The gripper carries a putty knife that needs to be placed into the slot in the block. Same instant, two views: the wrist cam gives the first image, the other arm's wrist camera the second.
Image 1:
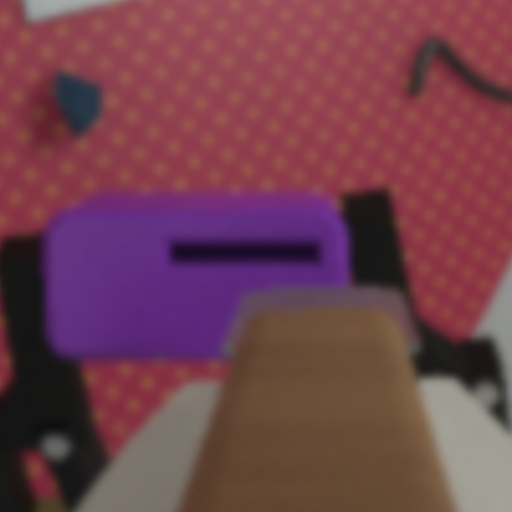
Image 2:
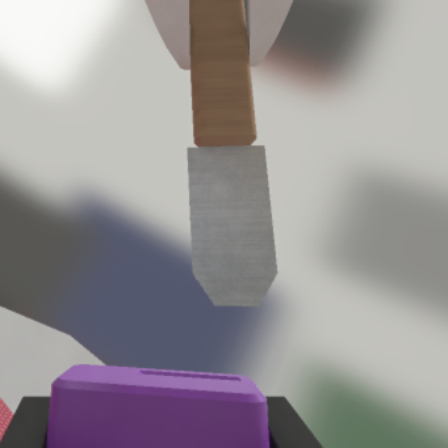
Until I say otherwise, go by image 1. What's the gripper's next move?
Swing the putty knife's back end 2.1° to the right, pivoting on its tip. Shift the putty knife 12 mm to the left and 3 mm toward the top of the picture. Then guide it straight in.

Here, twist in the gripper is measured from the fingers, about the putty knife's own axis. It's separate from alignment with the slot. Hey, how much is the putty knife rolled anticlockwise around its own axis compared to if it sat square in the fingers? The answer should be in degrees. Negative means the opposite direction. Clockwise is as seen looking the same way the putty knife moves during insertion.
0.0
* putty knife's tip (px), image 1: [322, 288]
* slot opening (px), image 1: [242, 254]
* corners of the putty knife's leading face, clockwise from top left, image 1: [284, 286], [361, 285], [361, 290], [284, 291]
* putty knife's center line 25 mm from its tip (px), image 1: [322, 320]
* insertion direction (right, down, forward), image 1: [-0.02, 0.08, 1.00]
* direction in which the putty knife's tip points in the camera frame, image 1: [0.02, 0.07, 1.00]
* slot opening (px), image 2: [189, 375]
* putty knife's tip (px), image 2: [236, 306]
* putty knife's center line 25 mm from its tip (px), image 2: [229, 207]
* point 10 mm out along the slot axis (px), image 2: [188, 332]
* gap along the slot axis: 17 mm
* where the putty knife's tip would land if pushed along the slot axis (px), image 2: [239, 381]
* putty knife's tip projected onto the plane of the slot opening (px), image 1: [319, 271]

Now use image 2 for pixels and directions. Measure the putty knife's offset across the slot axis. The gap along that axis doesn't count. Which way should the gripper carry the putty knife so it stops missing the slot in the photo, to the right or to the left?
It should carry it to the left.

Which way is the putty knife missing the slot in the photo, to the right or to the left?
It's missing it to the right.
